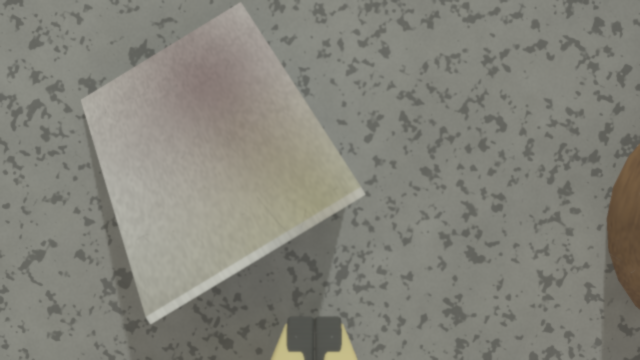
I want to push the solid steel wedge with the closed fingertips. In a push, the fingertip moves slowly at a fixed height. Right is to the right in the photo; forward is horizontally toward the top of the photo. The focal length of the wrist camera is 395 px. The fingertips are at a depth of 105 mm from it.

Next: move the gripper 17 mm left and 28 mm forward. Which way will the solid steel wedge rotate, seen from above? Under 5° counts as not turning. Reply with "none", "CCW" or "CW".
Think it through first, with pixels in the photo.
The push goes from (314, 324) to (250, 220).
In the photo, it goes mostly up.
The center of mass is at (226, 169). Projected to the push's height, it's at (219, 170).
The push's line passes through the center of mass.
Pushing up, through the center of mass, slides it with almost no turn.
Answer: none

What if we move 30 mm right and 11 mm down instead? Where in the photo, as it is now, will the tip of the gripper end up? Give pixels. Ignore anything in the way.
(415, 308)

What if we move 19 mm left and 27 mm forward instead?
(242, 223)
